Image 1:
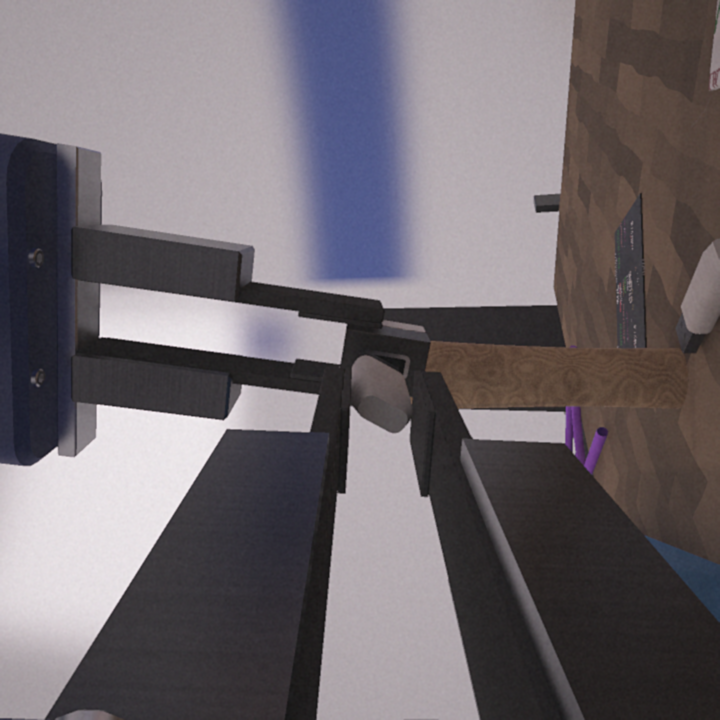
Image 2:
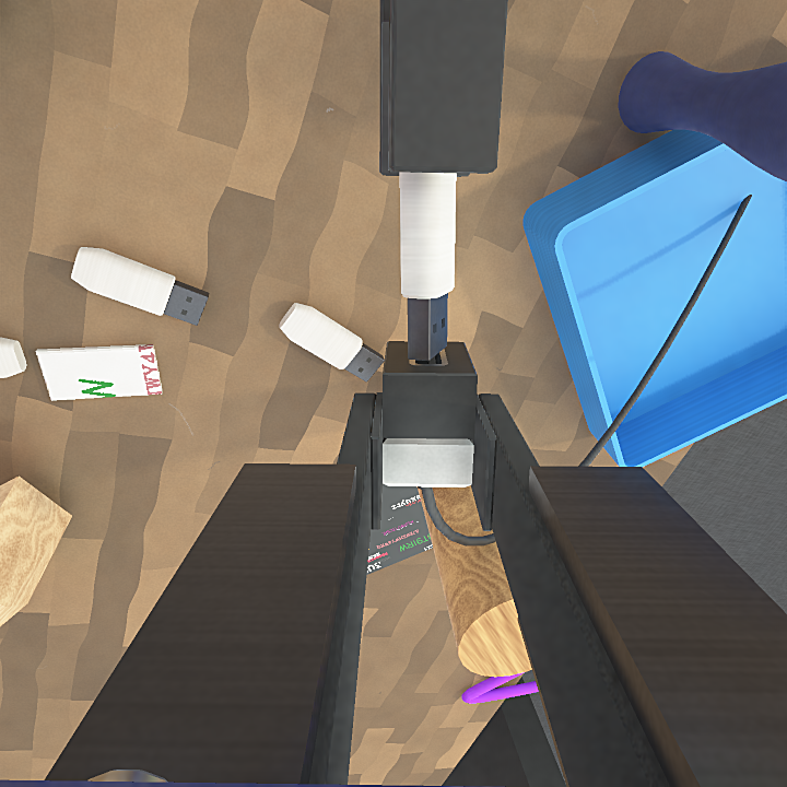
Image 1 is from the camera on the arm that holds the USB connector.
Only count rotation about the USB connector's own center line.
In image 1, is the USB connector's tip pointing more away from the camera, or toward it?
away
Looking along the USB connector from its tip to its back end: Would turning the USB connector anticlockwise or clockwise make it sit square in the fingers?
clockwise
